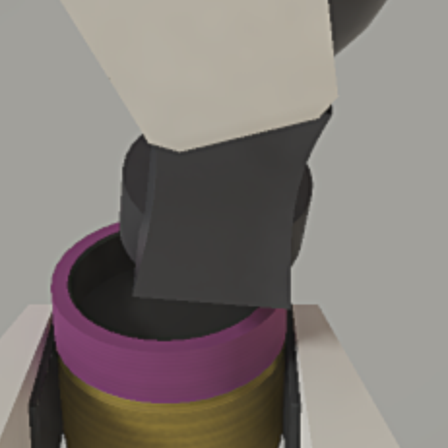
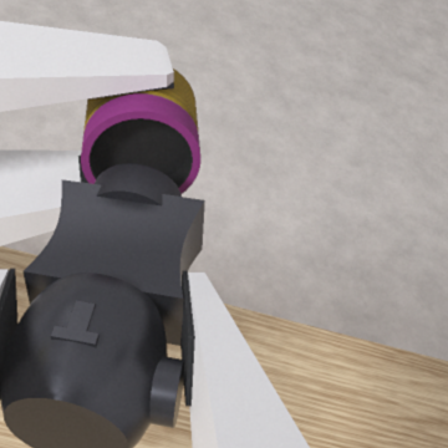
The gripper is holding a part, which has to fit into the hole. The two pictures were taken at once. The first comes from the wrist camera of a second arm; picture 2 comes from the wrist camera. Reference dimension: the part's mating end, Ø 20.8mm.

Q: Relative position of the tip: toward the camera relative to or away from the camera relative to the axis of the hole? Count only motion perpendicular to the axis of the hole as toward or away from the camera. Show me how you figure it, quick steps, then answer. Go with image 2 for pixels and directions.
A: Image 2: tip at (139, 195), hole at (140, 161)
Image 1: tip at (210, 233), hole at (169, 276)
Let g be the gap along the axis, d the offset away from image 2's camera, and s the offset to the right in image 2
s ≈ -0.3 mm
In image 2 it looks 7.7 mm out along the axis: 0.61 g + 0.8 d = 7.7
In image 1 it looks 4.7 mm out along the axis: 0.82 g - 0.05 d + 0.58 s = 4.7
Solving: g = 6.2 mm, d = 4.9 mm
=> Away
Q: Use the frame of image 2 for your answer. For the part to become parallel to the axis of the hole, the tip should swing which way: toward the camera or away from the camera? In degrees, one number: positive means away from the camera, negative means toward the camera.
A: 7
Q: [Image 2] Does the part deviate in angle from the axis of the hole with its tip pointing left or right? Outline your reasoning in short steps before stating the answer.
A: Tip at (139, 195)
50 mm back along its center line: (78, 391)
If it were straight, that would be at (136, 380)
The difference has a component of 59.0 px left
At about 5.66 px/mm, that's 59.0 / 5.66 = 10.4 mm
Its back end leans asin(10.4 / 50) = 12° that way, so its tip points right
=> Right
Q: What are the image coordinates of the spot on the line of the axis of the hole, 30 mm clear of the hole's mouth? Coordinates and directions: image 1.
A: (162, 41)
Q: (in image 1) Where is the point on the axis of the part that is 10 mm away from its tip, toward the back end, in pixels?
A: (219, 168)
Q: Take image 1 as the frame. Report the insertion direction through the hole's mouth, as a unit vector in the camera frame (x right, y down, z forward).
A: [0.00, 0.88, 0.48]
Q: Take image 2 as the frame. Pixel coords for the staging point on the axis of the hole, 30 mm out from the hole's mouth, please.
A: (139, 253)
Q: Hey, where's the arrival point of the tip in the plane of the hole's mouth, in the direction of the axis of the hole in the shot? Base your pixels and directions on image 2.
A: (139, 178)
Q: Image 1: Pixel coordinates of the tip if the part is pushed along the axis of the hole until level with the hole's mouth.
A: (210, 278)
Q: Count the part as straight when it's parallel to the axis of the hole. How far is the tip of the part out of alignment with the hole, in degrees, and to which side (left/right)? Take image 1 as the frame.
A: 6 degrees, left
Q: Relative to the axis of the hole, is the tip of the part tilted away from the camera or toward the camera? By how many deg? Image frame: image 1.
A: Away, 12°
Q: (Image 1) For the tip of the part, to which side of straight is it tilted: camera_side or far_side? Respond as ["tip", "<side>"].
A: ["tip", "far_side"]
